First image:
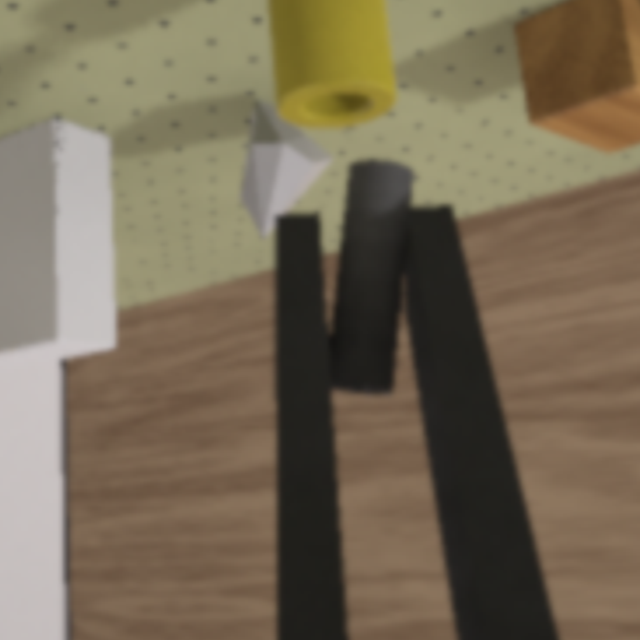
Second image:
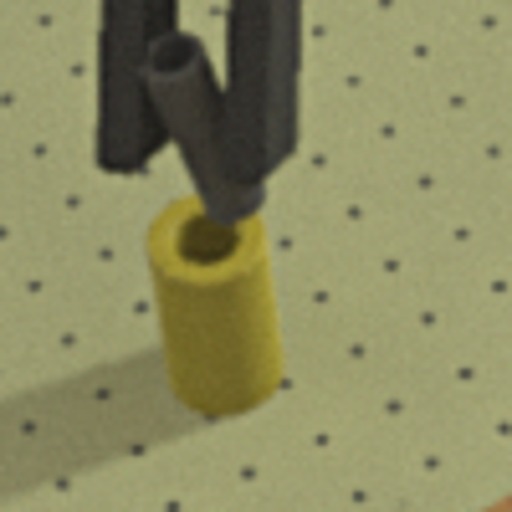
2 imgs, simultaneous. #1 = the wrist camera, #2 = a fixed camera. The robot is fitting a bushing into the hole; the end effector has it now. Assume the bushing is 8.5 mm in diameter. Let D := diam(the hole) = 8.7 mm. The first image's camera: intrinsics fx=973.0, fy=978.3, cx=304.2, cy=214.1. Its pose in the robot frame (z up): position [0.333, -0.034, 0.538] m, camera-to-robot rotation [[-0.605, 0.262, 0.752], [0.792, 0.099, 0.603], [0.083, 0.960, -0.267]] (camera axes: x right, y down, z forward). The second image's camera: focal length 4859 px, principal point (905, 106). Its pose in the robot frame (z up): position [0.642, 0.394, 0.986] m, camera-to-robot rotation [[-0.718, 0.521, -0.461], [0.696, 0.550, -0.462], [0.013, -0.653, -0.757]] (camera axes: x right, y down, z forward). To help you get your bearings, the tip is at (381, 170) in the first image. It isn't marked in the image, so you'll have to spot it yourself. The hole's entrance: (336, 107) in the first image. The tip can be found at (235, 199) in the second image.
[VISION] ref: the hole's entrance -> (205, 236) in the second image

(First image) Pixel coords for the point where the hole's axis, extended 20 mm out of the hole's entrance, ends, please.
(351, 257)

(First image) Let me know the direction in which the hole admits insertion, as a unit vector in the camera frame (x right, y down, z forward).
[-0.08, -0.96, 0.27]

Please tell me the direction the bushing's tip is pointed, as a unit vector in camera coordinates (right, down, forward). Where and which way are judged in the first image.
[0.12, -0.96, 0.26]

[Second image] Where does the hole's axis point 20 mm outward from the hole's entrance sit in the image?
(190, 137)

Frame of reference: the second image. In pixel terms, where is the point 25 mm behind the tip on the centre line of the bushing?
(178, 71)

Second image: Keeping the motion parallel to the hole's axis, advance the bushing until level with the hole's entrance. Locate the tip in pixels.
(242, 242)

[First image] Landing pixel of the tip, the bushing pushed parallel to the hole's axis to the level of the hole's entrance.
(374, 105)

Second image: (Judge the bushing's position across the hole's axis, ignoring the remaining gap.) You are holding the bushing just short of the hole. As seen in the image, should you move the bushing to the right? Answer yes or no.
No

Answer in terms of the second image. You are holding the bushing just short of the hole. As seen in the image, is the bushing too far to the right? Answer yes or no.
Yes

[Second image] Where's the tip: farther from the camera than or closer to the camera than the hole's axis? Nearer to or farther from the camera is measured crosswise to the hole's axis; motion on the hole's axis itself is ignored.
closer

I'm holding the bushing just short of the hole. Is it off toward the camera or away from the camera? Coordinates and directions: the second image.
It's off toward the camera.

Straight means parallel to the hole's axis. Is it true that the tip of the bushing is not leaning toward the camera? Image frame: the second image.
No

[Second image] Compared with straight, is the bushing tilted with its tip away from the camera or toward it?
It's tilted with its tip toward the camera.

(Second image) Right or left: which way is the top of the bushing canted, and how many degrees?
Left, 11 degrees
